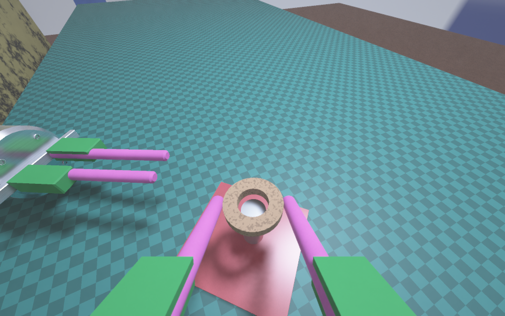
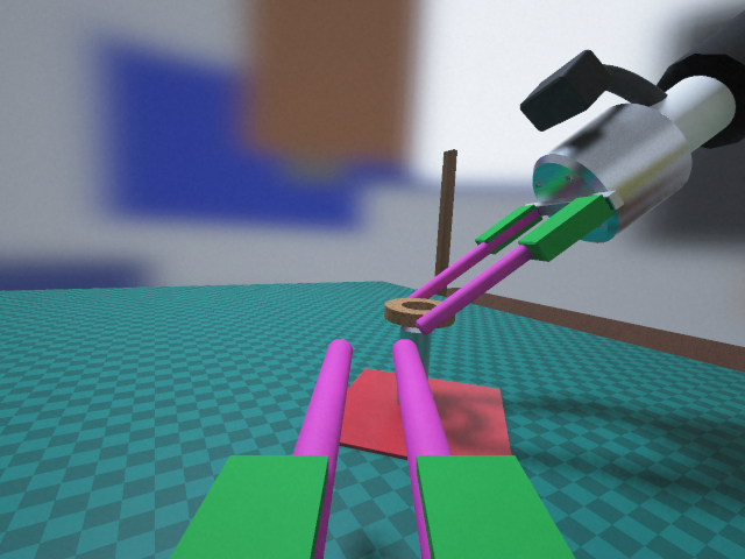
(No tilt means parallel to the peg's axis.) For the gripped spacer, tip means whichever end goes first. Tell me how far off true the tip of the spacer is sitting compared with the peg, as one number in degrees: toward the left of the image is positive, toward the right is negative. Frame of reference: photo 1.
-2°
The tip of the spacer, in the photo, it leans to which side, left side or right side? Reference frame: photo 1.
right
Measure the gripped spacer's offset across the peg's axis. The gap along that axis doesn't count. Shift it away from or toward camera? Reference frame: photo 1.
Away
